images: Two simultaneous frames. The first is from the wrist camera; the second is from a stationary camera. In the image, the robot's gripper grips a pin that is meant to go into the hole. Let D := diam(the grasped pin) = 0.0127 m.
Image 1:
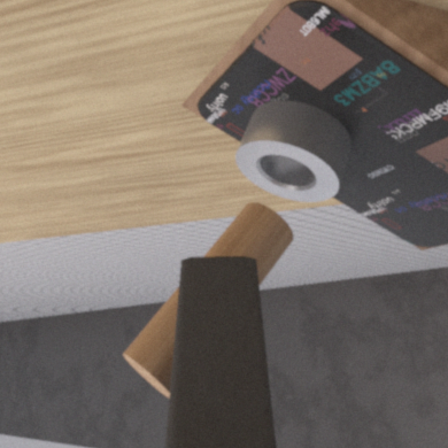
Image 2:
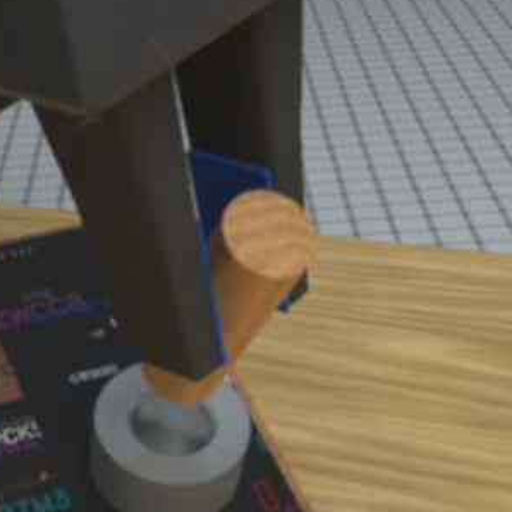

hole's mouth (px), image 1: x=285, y=173
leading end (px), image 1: x=269, y=222
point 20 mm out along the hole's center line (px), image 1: x=258, y=250
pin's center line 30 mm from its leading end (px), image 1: x=182, y=334
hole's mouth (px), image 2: x=172, y=420
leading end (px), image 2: x=181, y=366
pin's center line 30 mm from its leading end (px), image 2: x=245, y=270
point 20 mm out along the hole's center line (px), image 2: x=187, y=337
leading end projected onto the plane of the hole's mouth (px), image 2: x=171, y=419
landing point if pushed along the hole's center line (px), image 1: x=286, y=173

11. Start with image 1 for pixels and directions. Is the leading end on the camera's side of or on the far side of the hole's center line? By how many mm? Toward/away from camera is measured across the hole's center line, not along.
0.0 mm

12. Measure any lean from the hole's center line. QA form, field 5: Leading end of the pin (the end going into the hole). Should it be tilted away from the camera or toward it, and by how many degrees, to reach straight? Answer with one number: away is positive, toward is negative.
-2°
